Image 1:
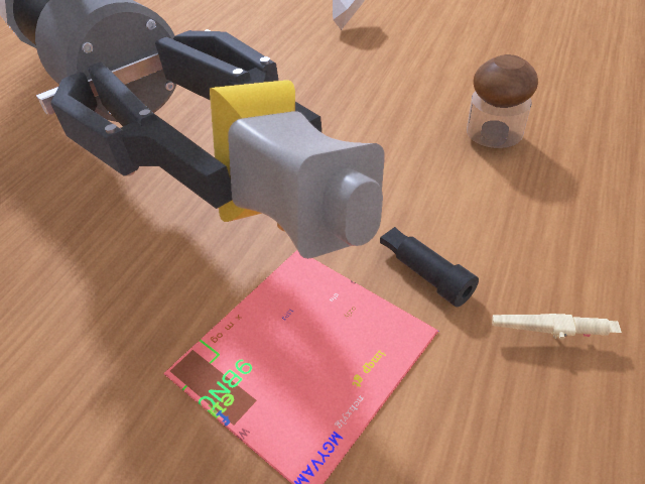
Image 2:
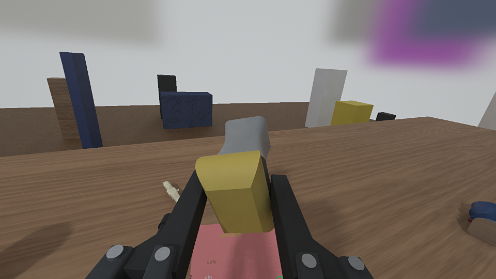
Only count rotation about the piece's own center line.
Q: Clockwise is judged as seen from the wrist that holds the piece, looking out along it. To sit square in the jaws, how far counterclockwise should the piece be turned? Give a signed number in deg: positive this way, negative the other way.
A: -15
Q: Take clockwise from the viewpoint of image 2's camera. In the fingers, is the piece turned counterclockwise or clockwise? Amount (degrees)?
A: counterclockwise, 15°
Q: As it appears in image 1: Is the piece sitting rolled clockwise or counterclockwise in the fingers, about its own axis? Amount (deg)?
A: clockwise, 15°
